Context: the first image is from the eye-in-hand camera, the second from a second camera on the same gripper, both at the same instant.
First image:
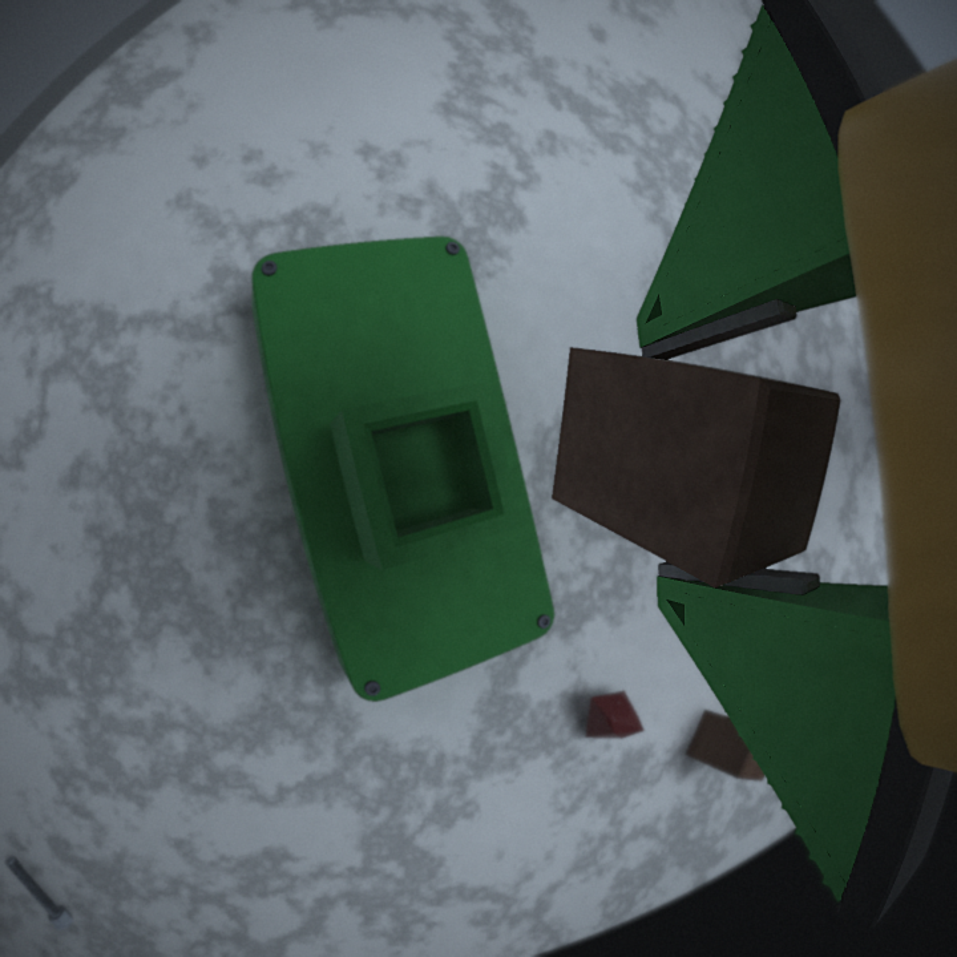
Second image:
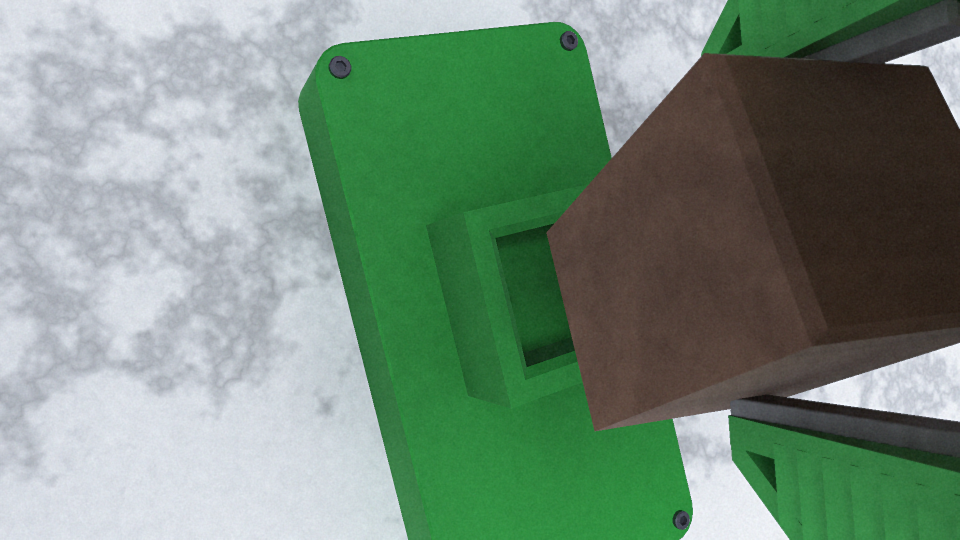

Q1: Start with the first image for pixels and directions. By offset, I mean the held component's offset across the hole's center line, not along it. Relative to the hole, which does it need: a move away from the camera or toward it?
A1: toward

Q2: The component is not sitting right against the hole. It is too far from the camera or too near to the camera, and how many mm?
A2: Too far from the camera, by 18 mm.

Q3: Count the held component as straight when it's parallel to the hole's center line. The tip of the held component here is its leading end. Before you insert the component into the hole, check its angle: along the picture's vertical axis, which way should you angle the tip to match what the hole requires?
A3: Down

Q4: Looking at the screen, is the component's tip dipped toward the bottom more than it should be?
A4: No

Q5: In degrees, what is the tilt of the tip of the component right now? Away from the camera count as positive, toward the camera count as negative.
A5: -2°

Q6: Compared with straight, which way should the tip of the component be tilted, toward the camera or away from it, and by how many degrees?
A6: Away from the camera, 2°

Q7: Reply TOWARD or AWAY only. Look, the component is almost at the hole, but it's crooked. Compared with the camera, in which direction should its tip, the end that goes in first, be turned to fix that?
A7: AWAY

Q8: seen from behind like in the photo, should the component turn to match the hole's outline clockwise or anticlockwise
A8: anticlockwise

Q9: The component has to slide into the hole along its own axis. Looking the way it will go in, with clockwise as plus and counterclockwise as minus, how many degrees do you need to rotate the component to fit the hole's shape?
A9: -11°

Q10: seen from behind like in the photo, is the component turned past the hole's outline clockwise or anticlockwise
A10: clockwise

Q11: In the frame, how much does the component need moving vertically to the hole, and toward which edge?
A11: 3 mm, toward the bottom edge
